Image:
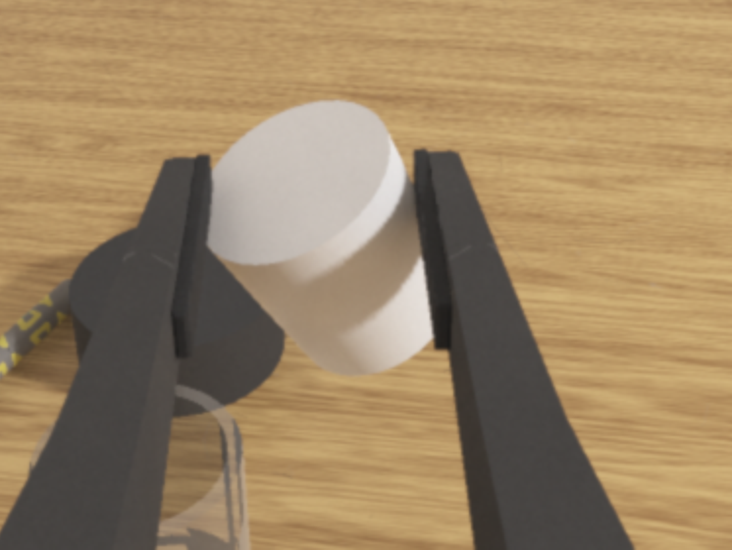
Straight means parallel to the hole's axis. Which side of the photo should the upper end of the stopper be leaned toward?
The right.
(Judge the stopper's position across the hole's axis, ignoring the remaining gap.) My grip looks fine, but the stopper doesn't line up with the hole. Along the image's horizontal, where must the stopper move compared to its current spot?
To the left of it.
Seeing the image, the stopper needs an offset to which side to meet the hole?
The left
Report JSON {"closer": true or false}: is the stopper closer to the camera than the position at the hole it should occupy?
{"closer": false}
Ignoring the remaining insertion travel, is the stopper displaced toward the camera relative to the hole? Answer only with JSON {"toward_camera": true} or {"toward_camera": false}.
{"toward_camera": false}
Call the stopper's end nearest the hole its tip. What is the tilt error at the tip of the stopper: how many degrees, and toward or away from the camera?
9.7° away from the camera
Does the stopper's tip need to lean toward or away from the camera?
It needs to lean toward the camera.
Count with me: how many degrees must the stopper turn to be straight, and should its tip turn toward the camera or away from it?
9.7 degrees, toward the camera.
